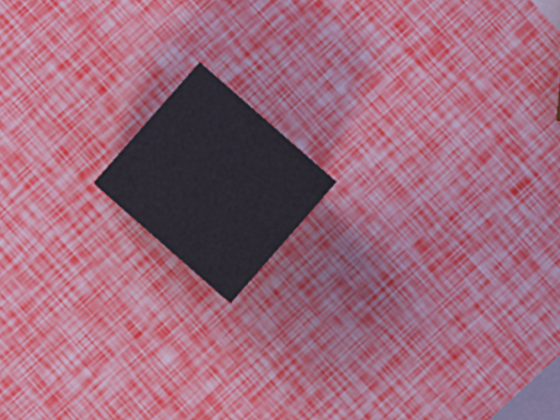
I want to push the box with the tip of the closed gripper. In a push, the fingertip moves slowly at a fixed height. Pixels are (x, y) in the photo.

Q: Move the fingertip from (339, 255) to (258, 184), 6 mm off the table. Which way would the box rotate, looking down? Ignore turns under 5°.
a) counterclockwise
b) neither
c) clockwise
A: a
